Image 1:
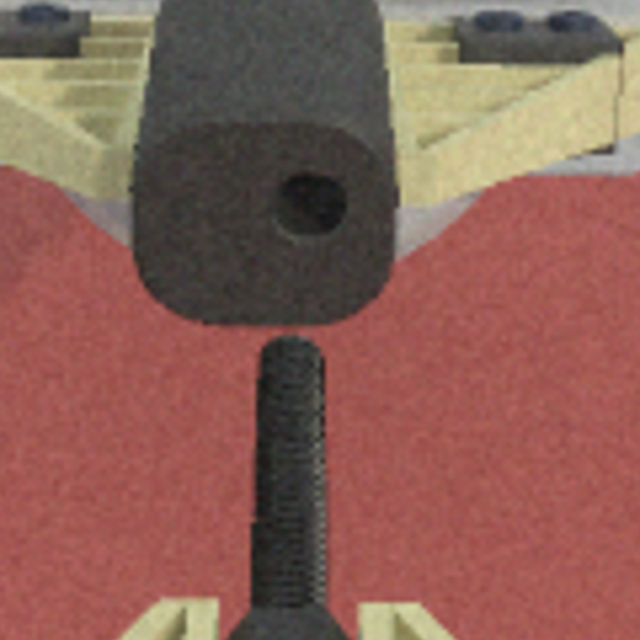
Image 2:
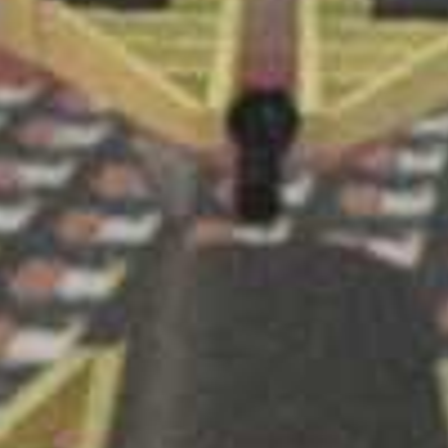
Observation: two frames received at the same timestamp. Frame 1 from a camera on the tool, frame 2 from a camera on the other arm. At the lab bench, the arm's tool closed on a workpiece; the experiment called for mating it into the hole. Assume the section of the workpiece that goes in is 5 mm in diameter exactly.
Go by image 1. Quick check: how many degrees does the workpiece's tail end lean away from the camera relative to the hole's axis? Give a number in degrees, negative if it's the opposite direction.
3.7

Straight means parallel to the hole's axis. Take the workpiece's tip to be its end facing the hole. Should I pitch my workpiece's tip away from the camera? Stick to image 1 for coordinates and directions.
Yes.

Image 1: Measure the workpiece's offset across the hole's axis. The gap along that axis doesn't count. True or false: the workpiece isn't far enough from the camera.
True

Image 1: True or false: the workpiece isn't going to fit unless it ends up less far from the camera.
False

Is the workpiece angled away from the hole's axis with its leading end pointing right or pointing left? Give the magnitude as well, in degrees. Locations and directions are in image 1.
Right, 0.2°

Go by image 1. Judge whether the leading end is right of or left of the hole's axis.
Left

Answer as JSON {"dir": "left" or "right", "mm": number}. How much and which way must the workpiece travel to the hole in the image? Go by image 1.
{"dir": "right", "mm": 1.5}
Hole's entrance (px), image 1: (309, 208)
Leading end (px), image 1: (291, 359)
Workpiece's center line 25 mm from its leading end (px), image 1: (289, 599)
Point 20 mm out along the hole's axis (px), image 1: (311, 334)
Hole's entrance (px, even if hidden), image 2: (230, 339)
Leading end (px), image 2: (257, 202)
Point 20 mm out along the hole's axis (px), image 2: (238, 241)
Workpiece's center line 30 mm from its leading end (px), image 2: (263, 123)
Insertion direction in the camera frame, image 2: [-0.01, 0.39, -0.92]
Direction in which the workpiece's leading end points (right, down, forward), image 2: [-0.01, 0.33, -0.94]
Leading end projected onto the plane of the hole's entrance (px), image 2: (250, 322)
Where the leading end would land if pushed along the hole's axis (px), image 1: (292, 191)
